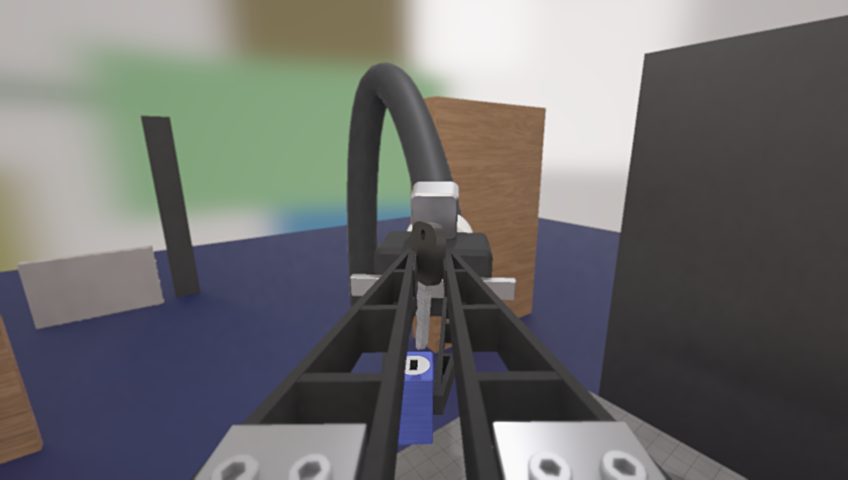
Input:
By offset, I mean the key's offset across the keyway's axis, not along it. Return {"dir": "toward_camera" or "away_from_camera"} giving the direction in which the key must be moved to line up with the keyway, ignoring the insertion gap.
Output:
{"dir": "away_from_camera"}
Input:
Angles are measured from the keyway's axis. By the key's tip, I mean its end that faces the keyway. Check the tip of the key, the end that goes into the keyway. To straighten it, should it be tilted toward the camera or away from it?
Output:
Away from it
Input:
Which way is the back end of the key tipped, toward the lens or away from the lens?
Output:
Away from the lens
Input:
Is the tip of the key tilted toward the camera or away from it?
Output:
toward
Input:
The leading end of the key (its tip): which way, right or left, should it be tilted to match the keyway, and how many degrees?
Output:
Right, 4°
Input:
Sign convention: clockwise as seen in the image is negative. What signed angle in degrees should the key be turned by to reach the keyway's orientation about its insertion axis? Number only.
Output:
-26
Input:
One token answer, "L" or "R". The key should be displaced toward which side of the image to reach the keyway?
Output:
L
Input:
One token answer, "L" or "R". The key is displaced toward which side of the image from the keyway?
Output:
R
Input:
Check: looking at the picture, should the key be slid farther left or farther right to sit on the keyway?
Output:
Farther left
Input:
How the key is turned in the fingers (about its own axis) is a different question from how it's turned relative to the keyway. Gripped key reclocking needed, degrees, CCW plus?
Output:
-26°
